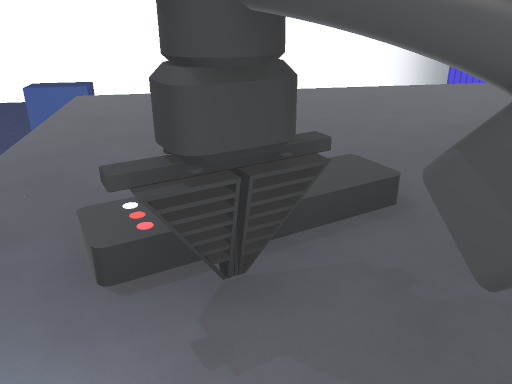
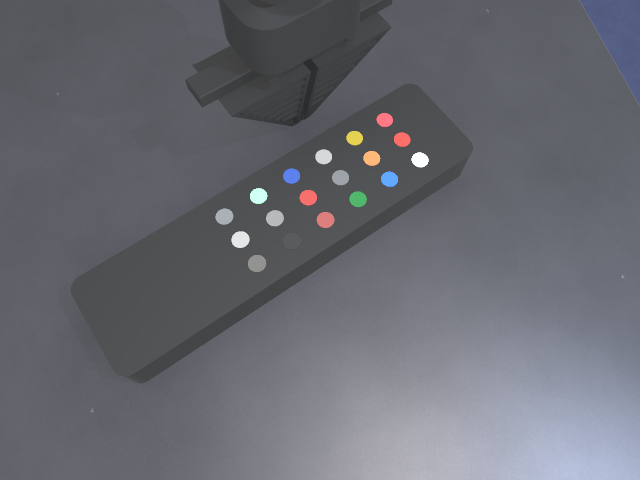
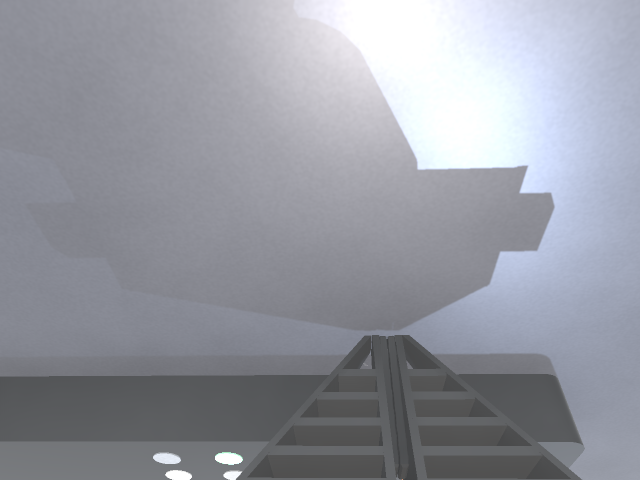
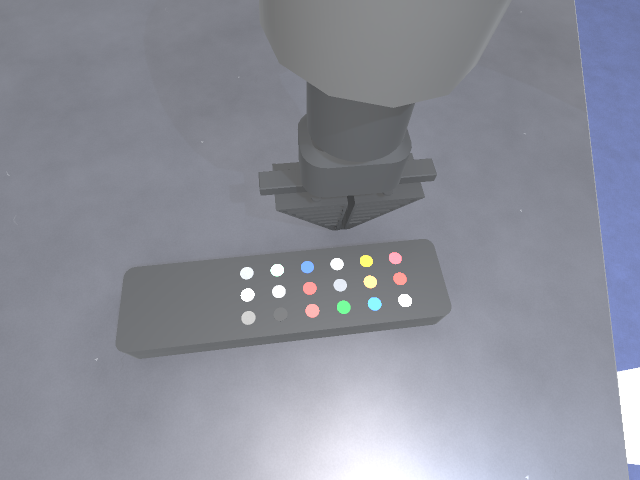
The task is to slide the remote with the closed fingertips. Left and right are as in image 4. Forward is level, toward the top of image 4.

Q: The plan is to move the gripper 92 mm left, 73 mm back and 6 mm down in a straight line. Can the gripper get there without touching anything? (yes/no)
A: no
